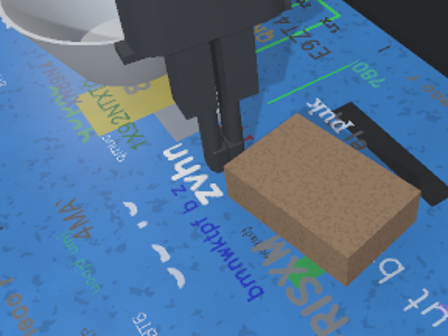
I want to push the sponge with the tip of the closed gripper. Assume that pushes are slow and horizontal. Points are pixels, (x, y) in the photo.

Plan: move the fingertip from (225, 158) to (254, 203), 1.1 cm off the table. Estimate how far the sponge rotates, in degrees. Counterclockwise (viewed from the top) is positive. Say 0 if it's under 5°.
21
